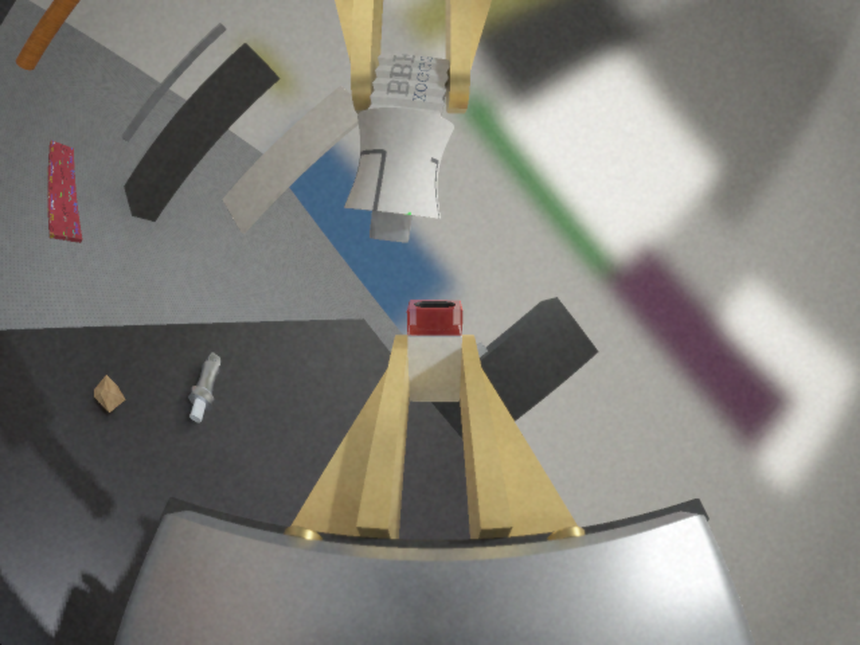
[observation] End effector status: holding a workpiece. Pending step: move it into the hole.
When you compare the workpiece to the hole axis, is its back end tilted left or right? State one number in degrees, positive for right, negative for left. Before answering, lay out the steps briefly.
Leading end at (388, 240)
30 mm back along its center line: (409, 102)
If it were straight, that would be at (388, 99)
The difference has a component of 20.6 px right
At about 4.88 px/mm, that's 20.6 / 4.88 = 4.2 mm
Its back end leans asin(4.2 / 30) = 8° that way, so its leading end points left
Answer: 8
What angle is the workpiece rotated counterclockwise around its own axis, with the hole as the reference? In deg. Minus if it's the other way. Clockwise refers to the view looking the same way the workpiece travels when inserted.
2
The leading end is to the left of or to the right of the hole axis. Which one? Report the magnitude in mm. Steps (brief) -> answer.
Leading end at (388, 240), hole at (434, 304)
Gap along the axis ≈ 17.5 mm
Pushed straight in, it lands at (391, 318)
Its miss has a component of 43.8 px left
Scale that way ≈ 4.23 px/mm
Offset = 43.8 / 4.23 = 10.4 mm
Answer: Left, 10.4 mm
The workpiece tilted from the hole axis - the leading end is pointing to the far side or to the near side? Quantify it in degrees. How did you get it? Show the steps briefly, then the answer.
Leading end at (388, 240)
30 mm back along its center line: (409, 102)
If it were straight, that would be at (388, 99)
The difference has a component of 2.0 px to the far side
At about 1.32 px/mm, that's 2.0 / 1.32 = 1.5 mm
Its back end leans asin(1.5 / 30) = 3° that way, so its leading end points to the near side
Answer: Near side, 3°
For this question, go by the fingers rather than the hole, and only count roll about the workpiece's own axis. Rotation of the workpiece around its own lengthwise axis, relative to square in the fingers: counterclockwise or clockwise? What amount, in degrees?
0°
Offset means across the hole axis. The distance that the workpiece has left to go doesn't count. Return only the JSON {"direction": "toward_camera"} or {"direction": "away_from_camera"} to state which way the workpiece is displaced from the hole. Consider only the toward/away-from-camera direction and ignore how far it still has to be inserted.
{"direction": "toward_camera"}
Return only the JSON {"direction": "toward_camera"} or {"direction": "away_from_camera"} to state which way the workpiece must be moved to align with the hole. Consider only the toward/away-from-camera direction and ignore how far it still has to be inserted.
{"direction": "away_from_camera"}
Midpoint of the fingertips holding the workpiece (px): (410, 110)
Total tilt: 9°
